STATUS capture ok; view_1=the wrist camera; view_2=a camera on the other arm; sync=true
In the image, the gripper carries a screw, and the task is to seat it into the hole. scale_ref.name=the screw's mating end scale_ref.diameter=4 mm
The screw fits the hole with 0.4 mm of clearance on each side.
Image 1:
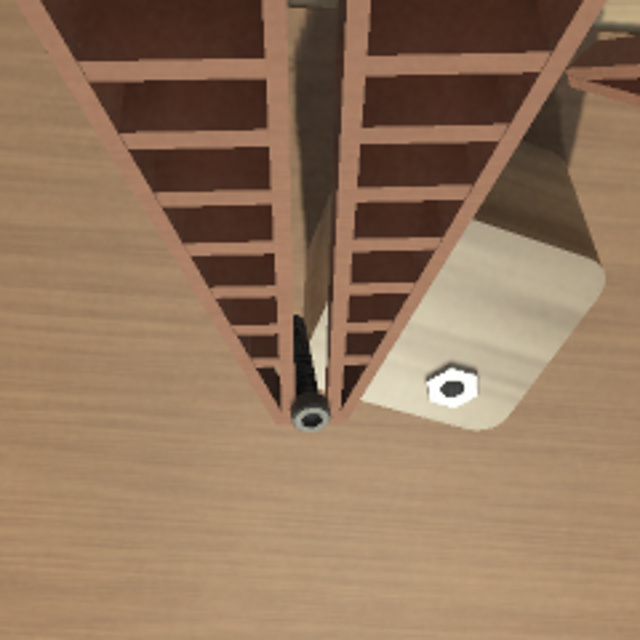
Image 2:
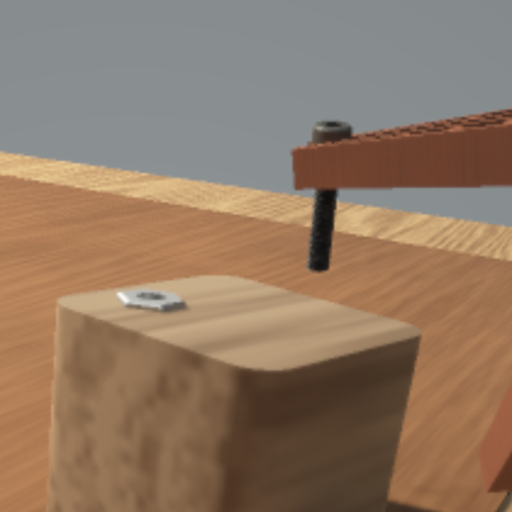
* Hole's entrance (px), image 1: x=452, y=388
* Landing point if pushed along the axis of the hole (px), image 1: x=294, y=313
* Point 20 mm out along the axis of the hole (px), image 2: x=164, y=160
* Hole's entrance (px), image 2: x=152, y=296
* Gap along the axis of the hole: 2.6 mm
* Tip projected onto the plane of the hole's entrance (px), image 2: x=315, y=283
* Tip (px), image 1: x=293, y=322
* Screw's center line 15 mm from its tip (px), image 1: x=304, y=382
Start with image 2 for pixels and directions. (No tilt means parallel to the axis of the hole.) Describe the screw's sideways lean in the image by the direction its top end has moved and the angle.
Left, 3°
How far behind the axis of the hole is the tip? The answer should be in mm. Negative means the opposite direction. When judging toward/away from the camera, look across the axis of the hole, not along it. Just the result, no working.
+22.5
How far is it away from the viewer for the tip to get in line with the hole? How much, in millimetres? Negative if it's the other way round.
-22.5
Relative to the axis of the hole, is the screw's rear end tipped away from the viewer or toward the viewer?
Toward
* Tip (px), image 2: x=317, y=268
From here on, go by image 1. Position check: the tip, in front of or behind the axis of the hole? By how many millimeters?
19.9 mm in front
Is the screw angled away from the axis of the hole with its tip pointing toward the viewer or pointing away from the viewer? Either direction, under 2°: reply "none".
none
